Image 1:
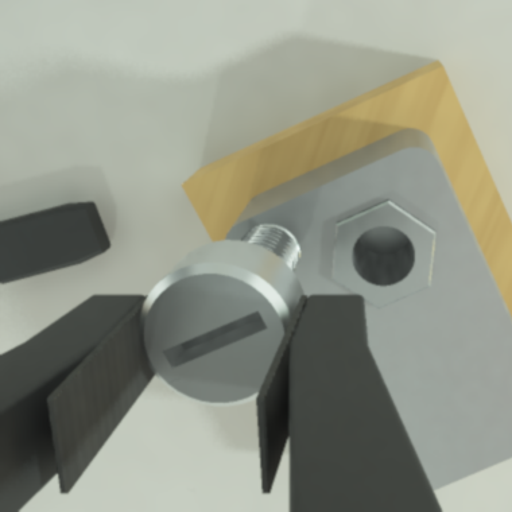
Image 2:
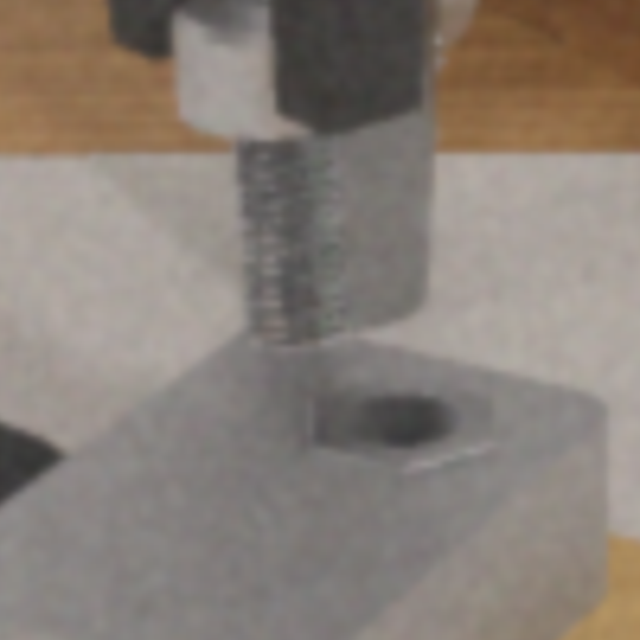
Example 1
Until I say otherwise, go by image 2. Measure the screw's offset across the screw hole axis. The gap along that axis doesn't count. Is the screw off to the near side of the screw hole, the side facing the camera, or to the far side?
far
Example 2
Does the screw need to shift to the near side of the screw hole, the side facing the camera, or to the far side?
near
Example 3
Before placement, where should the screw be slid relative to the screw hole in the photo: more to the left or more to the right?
It should be slid more to the right.
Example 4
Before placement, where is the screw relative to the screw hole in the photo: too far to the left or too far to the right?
It's too far to the left.
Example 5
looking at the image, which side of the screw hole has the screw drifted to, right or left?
left
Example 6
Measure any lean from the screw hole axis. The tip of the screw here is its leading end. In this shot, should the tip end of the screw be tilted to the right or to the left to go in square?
It should be tilted to the left.
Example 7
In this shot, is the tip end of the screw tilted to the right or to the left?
It's tilted to the right.
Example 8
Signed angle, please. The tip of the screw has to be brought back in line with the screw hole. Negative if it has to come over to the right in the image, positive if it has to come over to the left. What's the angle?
2°
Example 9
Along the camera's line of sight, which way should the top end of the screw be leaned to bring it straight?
Toward the camera
